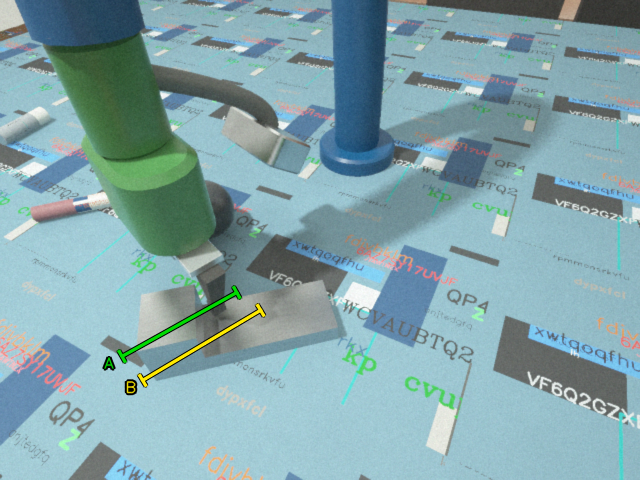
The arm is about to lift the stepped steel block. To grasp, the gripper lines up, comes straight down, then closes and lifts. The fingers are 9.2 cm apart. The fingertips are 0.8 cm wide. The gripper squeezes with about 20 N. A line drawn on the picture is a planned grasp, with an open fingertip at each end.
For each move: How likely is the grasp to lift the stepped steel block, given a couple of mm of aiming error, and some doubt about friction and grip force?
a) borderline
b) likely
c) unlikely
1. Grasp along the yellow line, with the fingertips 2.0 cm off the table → c
